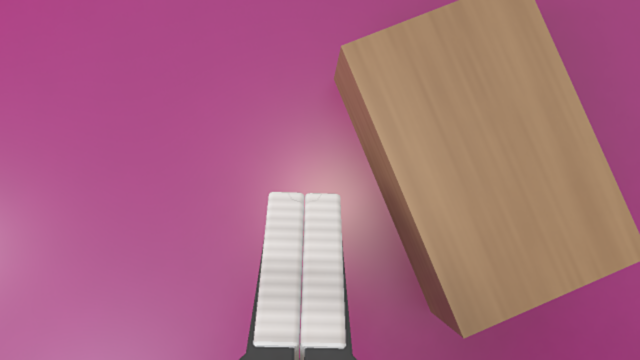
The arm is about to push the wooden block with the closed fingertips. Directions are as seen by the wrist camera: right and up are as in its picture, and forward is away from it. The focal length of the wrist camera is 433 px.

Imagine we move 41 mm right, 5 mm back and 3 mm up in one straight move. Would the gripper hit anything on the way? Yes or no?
Yes
